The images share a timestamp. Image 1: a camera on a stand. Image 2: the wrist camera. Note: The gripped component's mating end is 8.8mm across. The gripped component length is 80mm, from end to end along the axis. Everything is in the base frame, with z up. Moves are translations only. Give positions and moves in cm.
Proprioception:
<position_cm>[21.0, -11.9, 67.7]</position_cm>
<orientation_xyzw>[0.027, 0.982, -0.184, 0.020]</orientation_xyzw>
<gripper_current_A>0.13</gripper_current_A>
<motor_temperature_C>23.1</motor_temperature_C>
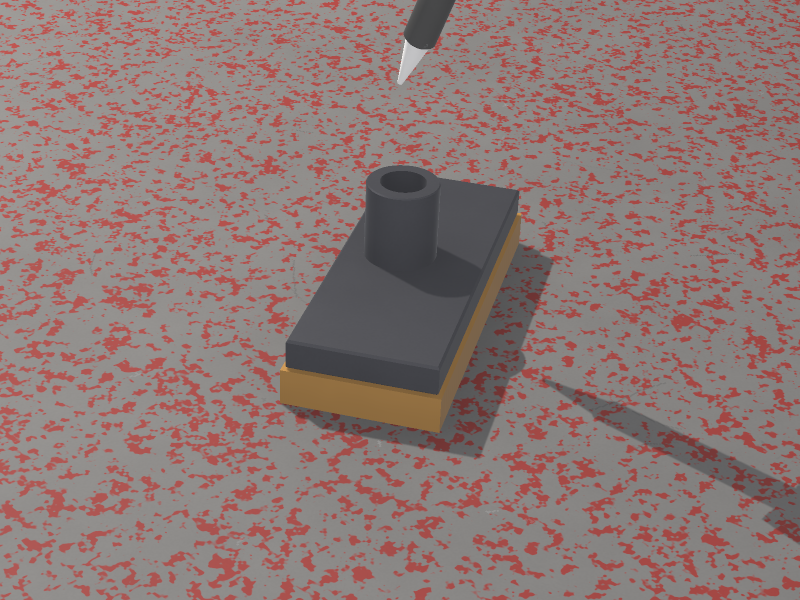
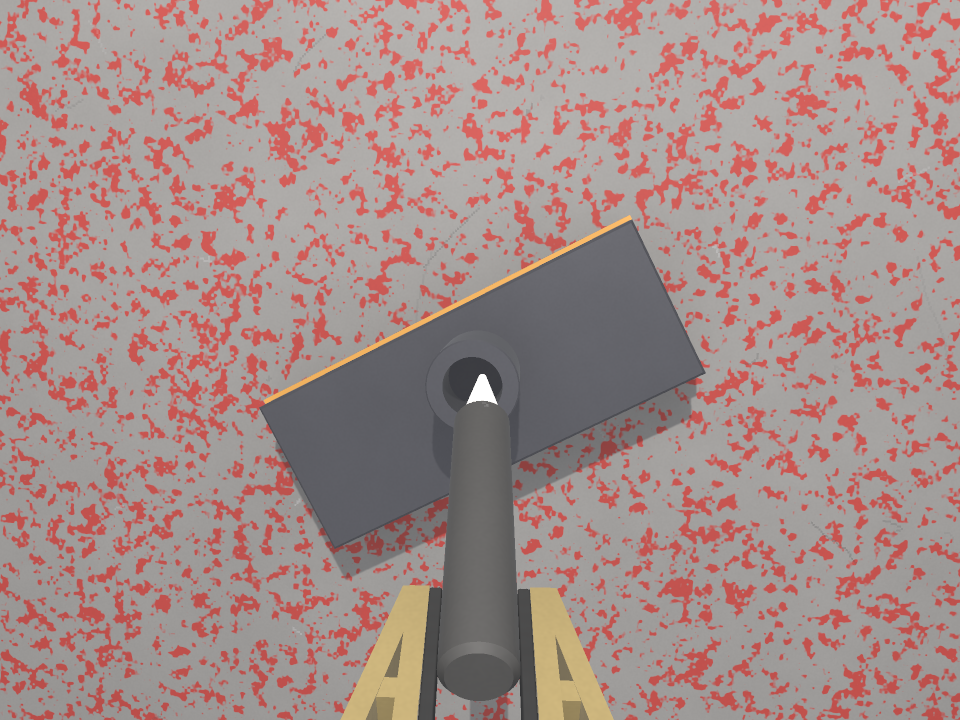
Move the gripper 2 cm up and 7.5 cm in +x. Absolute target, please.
[28.5, -11.9, 69.7]
